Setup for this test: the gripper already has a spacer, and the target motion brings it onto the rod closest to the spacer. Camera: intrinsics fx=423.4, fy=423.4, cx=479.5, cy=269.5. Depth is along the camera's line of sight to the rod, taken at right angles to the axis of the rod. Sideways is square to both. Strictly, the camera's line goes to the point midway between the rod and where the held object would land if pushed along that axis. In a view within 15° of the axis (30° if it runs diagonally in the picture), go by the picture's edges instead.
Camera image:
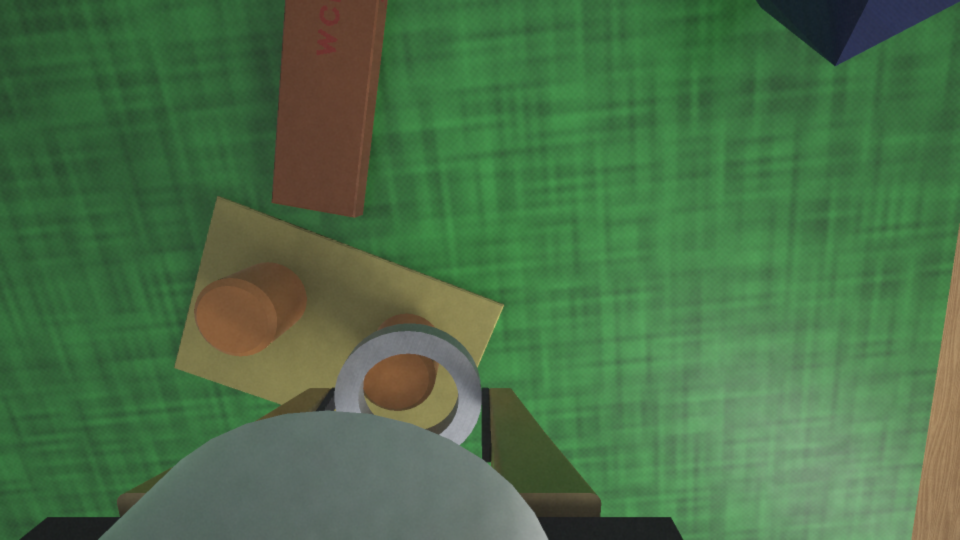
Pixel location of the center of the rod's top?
[394, 378]
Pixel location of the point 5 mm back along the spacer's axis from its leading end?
[409, 397]
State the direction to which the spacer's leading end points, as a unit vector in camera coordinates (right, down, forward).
[-0.05, -0.23, 0.97]
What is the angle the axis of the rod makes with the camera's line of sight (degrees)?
29°
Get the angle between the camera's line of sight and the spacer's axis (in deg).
29°
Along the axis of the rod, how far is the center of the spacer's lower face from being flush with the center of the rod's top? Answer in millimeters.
3.2 mm
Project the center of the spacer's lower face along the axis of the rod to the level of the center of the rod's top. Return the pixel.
[412, 383]
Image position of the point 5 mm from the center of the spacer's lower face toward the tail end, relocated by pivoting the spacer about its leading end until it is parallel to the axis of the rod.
[408, 397]
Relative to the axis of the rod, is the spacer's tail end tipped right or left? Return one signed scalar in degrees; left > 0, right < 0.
-3
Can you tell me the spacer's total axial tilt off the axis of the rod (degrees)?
3°
